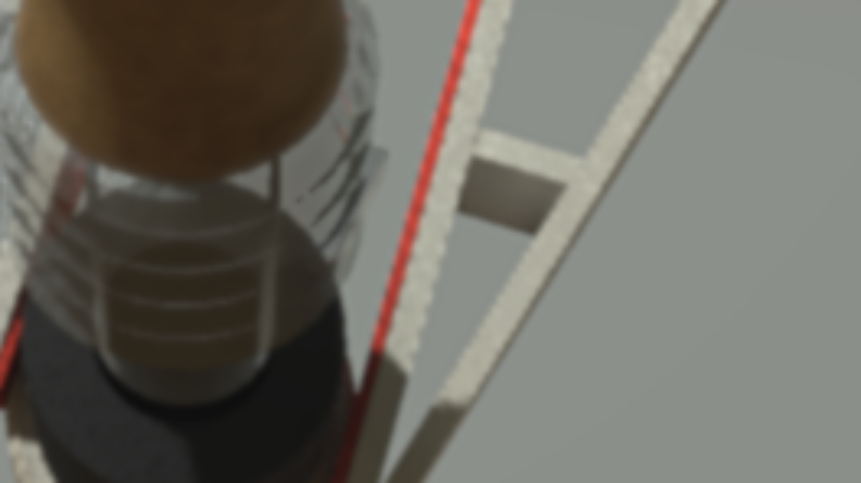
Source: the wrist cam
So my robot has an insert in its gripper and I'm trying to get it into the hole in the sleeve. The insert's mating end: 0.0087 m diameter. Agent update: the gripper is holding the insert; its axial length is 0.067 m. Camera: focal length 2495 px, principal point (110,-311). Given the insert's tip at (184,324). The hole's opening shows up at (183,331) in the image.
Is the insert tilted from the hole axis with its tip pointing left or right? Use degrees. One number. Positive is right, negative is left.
1.3

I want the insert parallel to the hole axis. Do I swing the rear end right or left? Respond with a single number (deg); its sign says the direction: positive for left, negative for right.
-1.3

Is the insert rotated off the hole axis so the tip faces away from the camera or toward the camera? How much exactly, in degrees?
Toward, 10.6°

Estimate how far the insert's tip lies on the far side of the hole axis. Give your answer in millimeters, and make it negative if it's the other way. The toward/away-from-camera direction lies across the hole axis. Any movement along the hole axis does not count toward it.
0.1
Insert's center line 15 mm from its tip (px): (182,169)
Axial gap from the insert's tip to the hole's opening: 0.9 mm
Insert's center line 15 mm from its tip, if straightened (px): (188,228)
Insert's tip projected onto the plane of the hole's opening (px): (183,329)
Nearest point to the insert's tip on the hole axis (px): (184,326)
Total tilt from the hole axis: 10.7°
